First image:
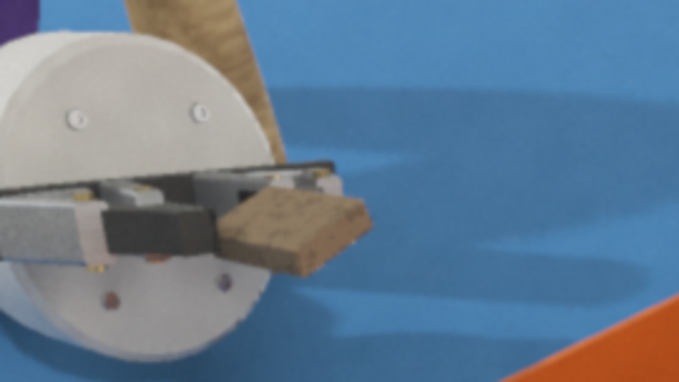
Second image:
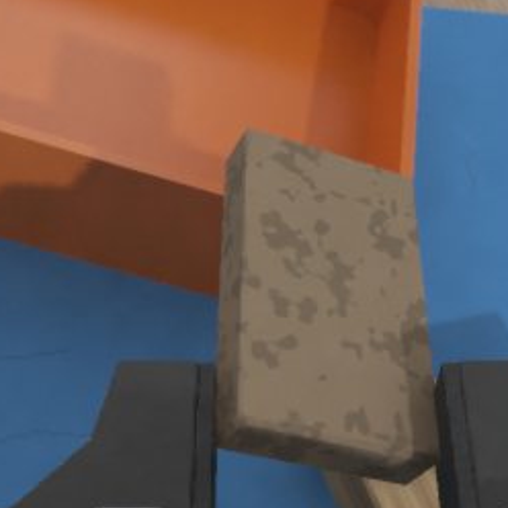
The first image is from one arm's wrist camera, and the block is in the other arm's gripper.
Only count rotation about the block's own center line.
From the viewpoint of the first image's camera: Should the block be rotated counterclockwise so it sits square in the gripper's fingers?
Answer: no
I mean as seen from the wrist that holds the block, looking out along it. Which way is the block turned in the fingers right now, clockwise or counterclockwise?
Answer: clockwise
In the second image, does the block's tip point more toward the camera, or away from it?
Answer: away
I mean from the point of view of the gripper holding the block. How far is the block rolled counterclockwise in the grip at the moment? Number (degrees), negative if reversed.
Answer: -23.7
